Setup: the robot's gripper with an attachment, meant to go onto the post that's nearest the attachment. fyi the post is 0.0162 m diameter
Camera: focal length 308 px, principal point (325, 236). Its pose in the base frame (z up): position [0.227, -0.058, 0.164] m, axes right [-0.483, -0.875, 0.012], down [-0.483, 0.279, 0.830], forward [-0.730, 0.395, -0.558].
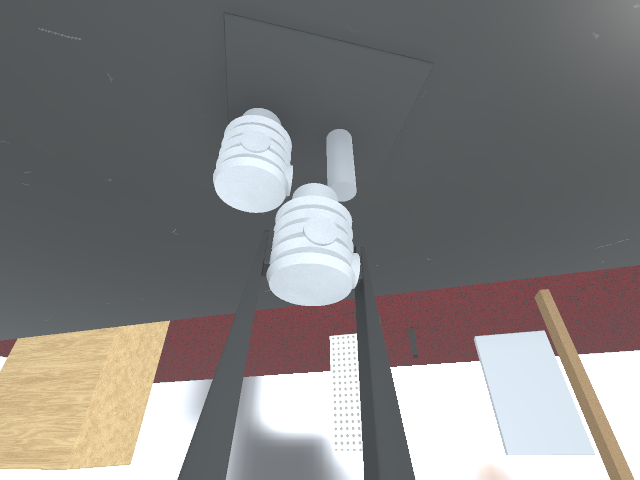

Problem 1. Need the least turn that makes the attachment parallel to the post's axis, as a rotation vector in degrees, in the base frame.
[-1, -6, 0]

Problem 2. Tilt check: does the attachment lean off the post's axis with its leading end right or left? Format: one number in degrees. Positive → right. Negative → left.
1

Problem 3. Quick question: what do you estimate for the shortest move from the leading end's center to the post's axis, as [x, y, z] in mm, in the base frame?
[-9.1, -12.1, 0.0]

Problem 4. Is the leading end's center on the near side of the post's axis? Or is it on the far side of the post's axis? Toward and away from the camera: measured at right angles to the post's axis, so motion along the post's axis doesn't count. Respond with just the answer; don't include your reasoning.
Near side

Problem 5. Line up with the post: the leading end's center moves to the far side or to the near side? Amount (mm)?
Far side, 2.5 mm

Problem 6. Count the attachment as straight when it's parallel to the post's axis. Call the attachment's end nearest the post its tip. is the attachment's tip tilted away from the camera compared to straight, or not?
yes

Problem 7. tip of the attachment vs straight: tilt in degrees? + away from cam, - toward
+6°

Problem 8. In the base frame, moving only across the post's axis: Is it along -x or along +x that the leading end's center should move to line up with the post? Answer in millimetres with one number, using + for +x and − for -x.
-9.1

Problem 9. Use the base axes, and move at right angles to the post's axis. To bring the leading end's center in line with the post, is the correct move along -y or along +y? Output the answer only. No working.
-y

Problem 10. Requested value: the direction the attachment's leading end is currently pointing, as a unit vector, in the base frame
[-0.10, 0.02, -0.99]
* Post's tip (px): (342, 192)
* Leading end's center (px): (315, 200)
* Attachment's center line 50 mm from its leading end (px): (311, 280)
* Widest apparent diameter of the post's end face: 29 px
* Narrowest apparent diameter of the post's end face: 19 px
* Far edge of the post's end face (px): (341, 201)
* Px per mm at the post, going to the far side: 1.2
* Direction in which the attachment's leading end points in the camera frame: [0.01, -0.77, 0.64]
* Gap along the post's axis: 7.6 mm
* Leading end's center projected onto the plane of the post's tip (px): (315, 189)
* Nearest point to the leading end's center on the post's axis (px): (342, 202)
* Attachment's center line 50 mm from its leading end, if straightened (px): (314, 285)
